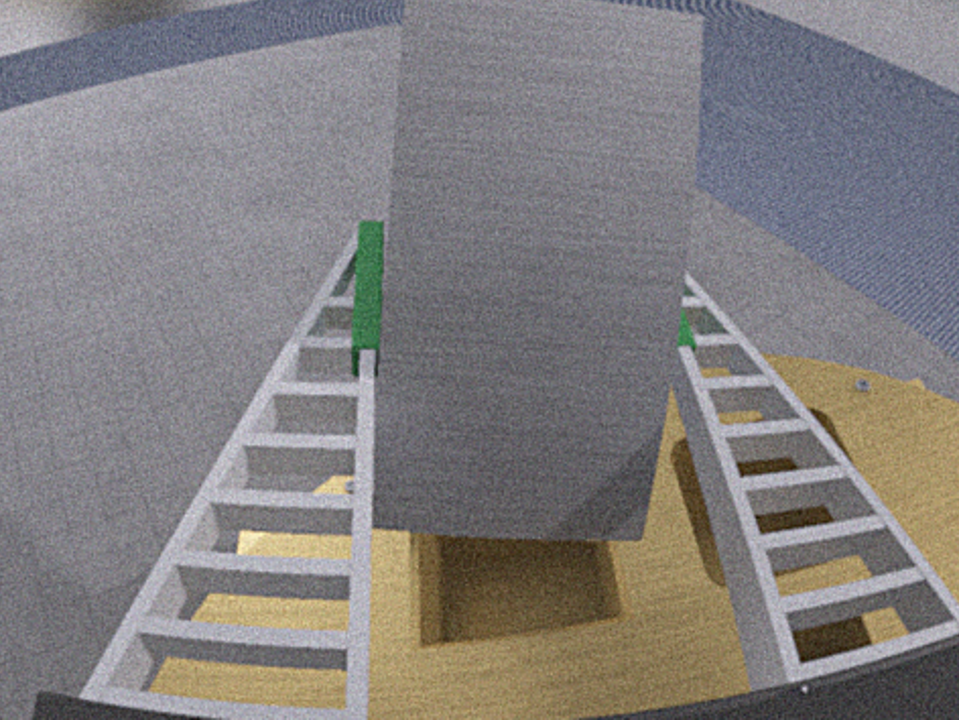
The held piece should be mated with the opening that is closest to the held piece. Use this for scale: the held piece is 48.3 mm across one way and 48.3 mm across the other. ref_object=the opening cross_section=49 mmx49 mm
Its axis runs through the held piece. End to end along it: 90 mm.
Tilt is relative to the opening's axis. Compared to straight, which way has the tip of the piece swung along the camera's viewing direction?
Toward the camera

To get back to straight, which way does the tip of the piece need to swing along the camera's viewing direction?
Away from the camera

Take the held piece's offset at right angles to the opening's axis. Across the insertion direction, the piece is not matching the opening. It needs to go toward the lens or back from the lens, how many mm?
Back from the lens, 10.0 mm.

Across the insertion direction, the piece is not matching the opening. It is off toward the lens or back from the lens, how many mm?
Toward the lens, 10.0 mm.

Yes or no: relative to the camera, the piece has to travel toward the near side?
No

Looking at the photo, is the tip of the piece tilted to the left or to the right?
To the left.
